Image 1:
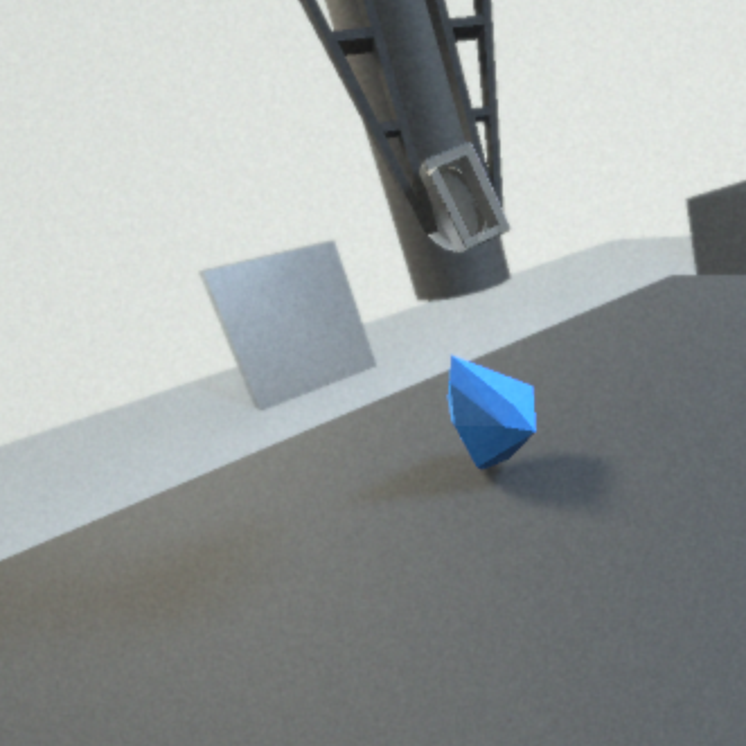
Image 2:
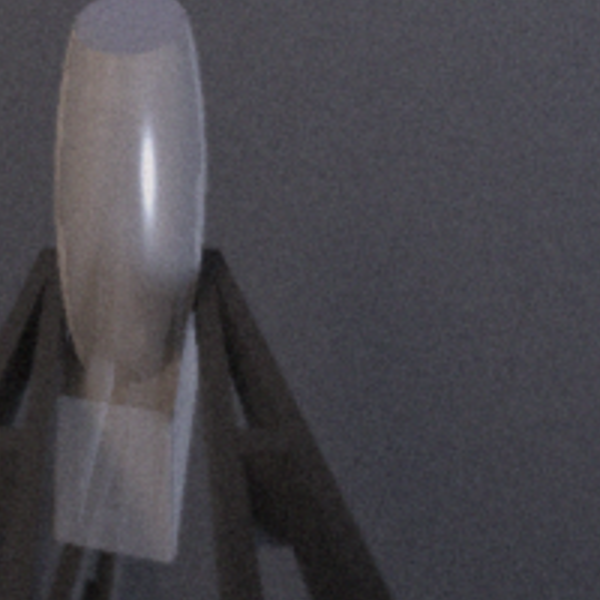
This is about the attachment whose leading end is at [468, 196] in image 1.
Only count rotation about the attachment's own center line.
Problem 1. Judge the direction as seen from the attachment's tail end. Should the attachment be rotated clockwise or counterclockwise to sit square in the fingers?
Counterclockwise
